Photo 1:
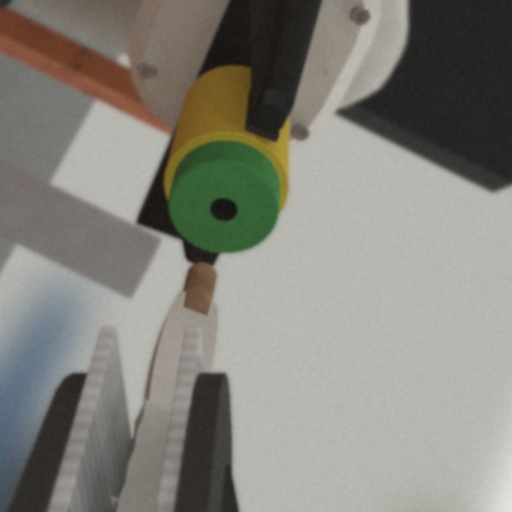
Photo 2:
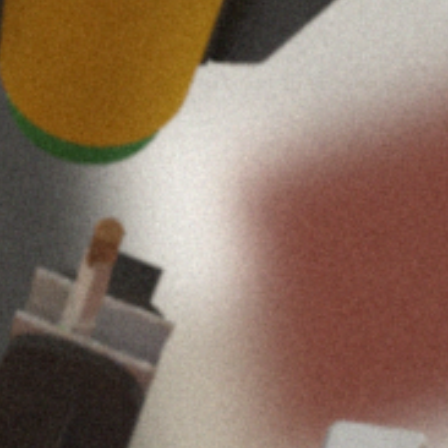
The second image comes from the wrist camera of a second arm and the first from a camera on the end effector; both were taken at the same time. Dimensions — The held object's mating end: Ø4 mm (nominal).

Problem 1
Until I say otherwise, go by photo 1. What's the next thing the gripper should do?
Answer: Swing the held object's back end 3.0° right, pivoting on its tip. Move the held object 2 mm right and 7 mm farther from the camera. Then guide it straight in.
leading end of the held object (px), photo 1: (202, 274)
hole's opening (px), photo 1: (223, 209)
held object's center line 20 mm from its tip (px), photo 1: (176, 382)
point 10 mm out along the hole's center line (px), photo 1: (219, 244)
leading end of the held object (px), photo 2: (110, 229)
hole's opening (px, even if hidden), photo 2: (87, 97)
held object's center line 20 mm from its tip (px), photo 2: (87, 293)
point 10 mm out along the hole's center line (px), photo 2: (76, 142)
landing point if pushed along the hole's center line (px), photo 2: (145, 125)
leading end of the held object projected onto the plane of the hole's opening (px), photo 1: (217, 171)
